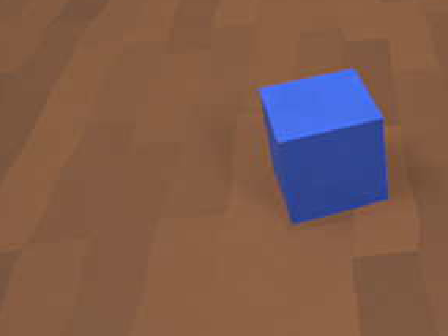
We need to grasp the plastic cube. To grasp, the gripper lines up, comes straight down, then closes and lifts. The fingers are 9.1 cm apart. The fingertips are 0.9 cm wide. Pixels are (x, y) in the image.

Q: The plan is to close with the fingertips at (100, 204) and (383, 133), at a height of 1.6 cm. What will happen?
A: It's held firmly, and lifts cleanly.
